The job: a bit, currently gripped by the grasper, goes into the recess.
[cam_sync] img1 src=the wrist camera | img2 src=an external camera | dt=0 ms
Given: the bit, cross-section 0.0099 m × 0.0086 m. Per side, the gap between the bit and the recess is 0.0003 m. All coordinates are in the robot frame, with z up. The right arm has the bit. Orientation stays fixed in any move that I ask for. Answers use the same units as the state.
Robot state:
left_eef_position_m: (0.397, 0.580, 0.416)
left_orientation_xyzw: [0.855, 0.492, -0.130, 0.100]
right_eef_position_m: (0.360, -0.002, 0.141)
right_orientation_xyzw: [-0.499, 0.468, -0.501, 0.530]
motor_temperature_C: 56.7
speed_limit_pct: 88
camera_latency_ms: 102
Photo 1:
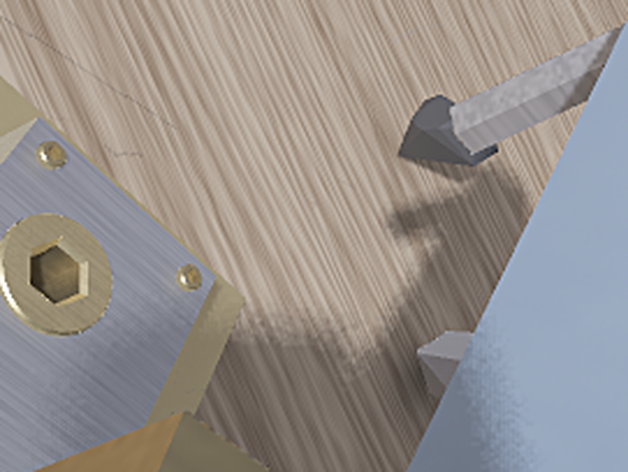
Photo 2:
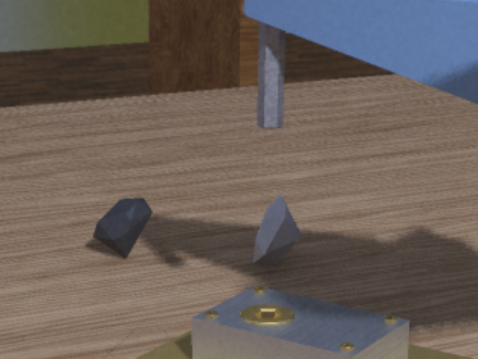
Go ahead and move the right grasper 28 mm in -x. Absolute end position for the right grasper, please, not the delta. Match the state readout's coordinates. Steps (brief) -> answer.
Now at (0.360, -0.002, 0.141)
Move by (-0.028, 0.000, 0.000)
x: 0.360 - 0.028 = 0.332
y: -0.002 + 0.000 = -0.002
z: 0.141 + 0.000 = 0.141
Answer: (0.332, -0.002, 0.141)
